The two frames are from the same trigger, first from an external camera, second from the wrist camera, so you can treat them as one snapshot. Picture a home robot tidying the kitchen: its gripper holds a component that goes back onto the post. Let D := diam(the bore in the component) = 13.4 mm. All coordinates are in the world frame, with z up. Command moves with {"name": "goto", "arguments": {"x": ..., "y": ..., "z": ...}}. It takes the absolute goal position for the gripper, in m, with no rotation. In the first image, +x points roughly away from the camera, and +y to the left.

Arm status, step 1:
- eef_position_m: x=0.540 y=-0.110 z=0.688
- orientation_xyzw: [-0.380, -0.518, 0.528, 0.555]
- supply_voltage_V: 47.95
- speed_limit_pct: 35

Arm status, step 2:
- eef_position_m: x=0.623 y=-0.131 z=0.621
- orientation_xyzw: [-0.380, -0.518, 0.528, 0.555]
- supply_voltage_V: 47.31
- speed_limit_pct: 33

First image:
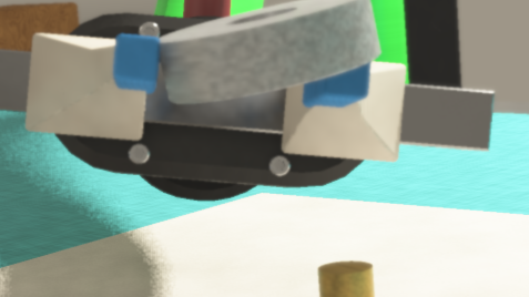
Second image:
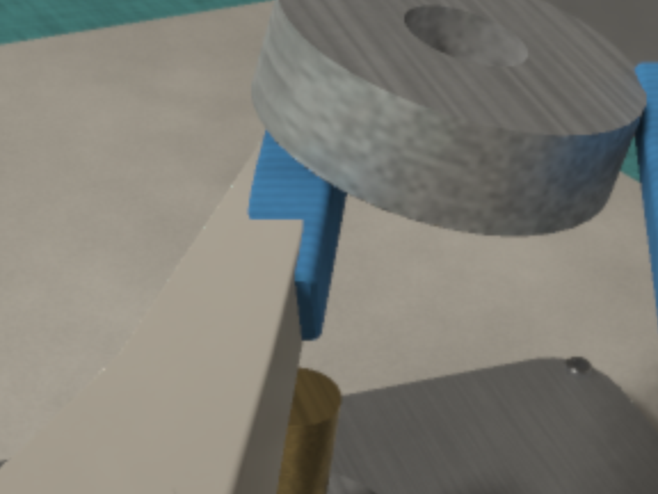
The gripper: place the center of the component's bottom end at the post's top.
{"name": "goto", "arguments": {"x": 0.623, "y": -0.141, "z": 0.584}}
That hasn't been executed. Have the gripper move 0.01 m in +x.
{"name": "goto", "arguments": {"x": 0.633, "y": -0.131, "z": 0.621}}
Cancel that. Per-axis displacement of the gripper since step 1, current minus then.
x=0.083 y=-0.021 z=-0.067
